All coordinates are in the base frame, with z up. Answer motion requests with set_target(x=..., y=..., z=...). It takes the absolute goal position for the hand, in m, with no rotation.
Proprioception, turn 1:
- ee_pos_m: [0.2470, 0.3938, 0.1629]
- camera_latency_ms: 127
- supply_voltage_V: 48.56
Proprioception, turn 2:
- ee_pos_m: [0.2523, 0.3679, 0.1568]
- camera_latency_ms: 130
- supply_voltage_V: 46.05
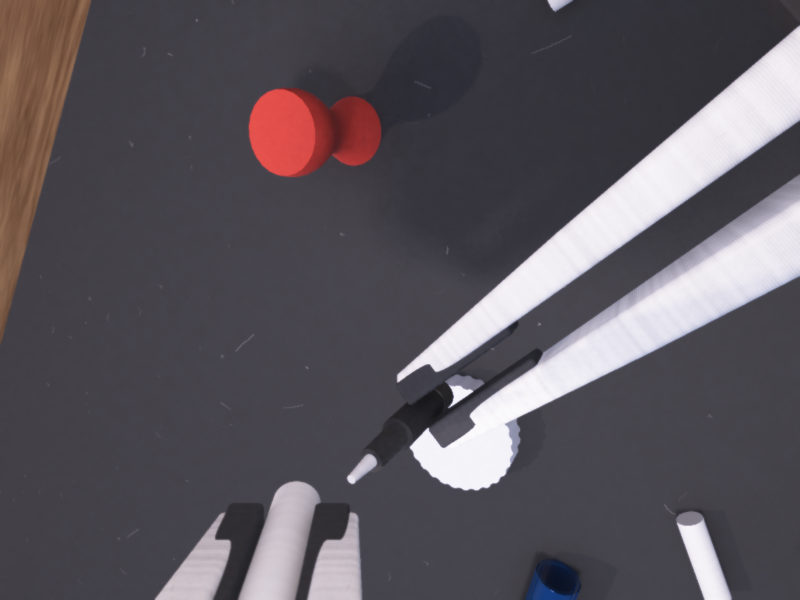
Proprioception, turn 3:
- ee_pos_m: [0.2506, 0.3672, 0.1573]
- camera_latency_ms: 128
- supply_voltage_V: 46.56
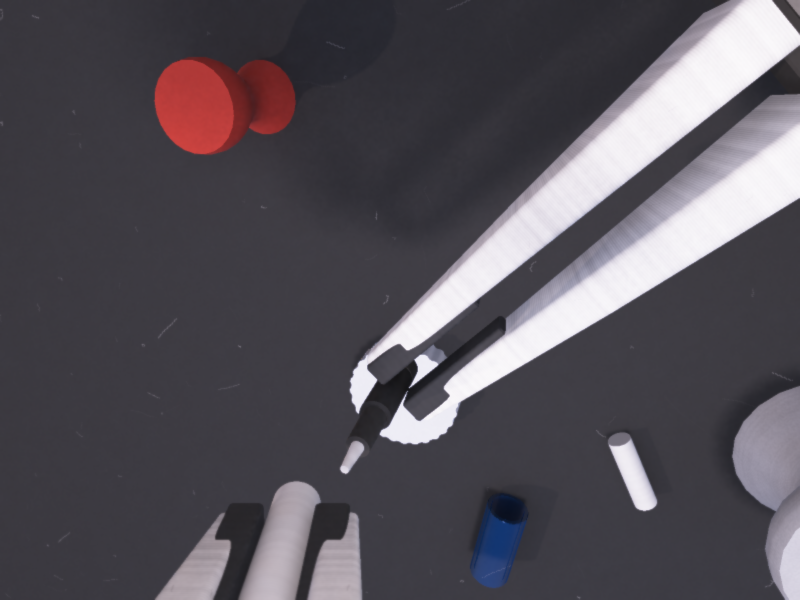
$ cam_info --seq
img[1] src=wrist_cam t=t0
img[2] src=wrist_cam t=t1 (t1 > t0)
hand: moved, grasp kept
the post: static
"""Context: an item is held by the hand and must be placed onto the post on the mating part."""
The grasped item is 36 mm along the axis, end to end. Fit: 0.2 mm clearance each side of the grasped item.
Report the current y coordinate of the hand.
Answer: 0.3672 m

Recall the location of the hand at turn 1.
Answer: [0.2470, 0.3938, 0.1629]
